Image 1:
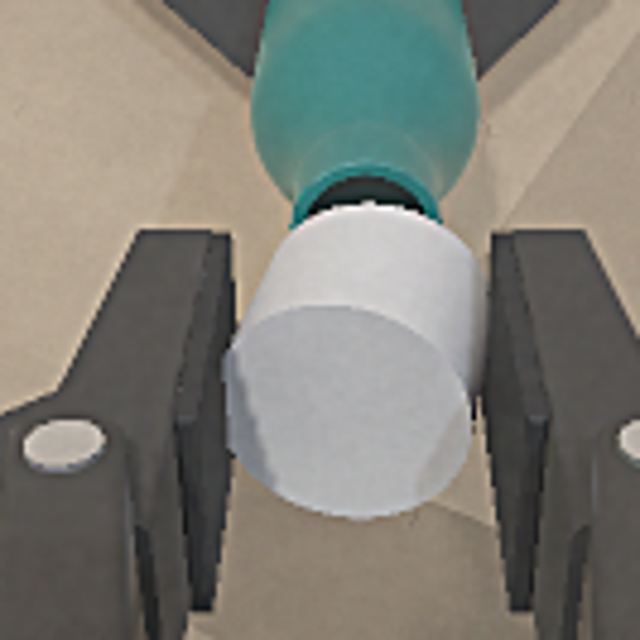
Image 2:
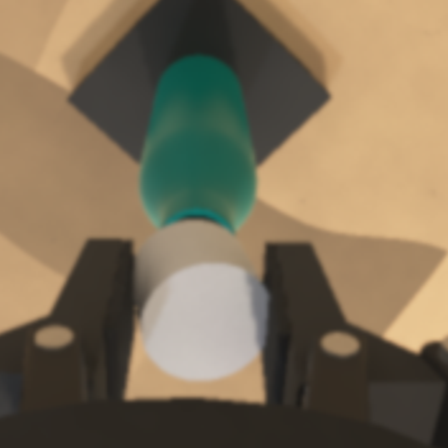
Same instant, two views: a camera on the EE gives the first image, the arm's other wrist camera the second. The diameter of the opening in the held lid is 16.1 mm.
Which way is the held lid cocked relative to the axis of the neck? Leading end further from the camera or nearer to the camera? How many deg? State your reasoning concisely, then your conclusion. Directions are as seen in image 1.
Leading end at [378, 306]
10 mm back along its center line: [357, 369]
If it were straight, that would be at [379, 367]
The difference has a component of 2.8 px further from the camera
At about 10.46 px/mm, that's 2.8 / 10.46 = 0.3 mm
Its tail end leans asin(0.3 / 10) = 2° that way, so its leading end points nearer to the camera
So: 2° nearer
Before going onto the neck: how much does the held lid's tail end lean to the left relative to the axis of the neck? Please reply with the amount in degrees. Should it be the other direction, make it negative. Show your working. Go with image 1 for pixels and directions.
Leading end at [378, 306]
10 mm back along its center line: [357, 369]
If it were straight, that would be at [379, 367]
The difference has a component of 22.6 px to the left
At about 12.49 px/mm, that's 22.6 / 12.49 = 1.8 mm
Its tail end leans asin(1.8 / 10) = 10° that way, so its leading end points to the right
So: 10
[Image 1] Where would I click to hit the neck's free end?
[366, 232]
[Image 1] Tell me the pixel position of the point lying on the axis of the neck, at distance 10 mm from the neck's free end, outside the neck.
[366, 283]
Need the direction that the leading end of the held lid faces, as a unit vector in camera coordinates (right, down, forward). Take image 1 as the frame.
[0.18, -0.56, 0.81]
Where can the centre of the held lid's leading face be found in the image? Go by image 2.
[189, 275]
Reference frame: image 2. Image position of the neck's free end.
[196, 244]
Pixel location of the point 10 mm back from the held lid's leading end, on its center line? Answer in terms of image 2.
[200, 303]
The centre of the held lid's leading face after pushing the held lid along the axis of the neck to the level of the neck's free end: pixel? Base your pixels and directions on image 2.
[191, 241]
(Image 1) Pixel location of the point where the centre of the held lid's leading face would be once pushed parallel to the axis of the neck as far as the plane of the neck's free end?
[376, 238]
